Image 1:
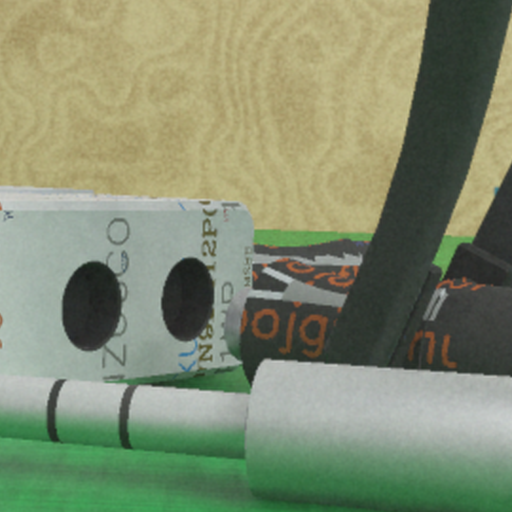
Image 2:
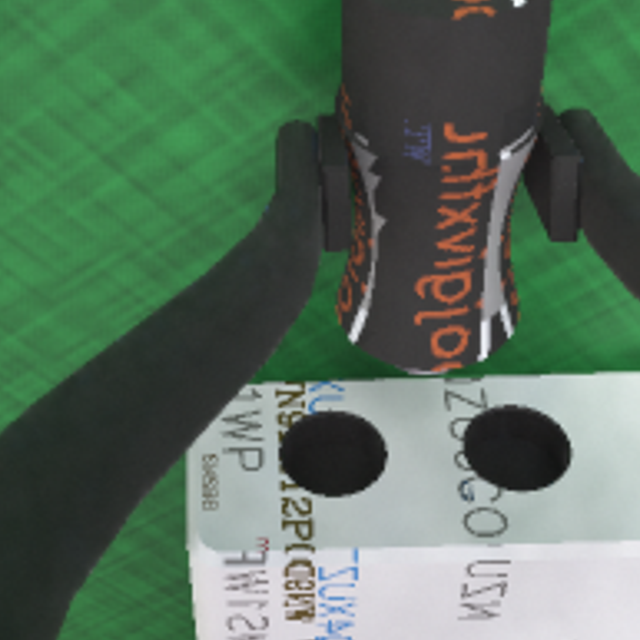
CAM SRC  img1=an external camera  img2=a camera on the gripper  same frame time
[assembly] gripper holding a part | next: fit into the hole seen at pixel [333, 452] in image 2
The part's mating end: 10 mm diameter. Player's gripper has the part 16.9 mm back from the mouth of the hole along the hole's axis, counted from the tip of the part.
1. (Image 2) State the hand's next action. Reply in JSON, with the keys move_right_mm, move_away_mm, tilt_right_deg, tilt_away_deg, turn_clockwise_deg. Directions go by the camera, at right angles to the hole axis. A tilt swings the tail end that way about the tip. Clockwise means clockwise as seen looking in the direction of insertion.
{"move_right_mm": -9.0, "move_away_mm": -2.7, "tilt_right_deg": 2, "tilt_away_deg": -2, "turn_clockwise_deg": 0}
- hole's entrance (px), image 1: (188, 299)
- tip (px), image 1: (245, 323)
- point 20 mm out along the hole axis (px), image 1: (305, 311)
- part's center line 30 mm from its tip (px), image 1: (451, 353)
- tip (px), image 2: (424, 341)
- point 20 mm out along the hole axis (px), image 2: (337, 334)
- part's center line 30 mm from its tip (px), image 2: (438, 110)
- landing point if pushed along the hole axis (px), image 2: (414, 440)
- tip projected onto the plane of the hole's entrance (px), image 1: (146, 312)
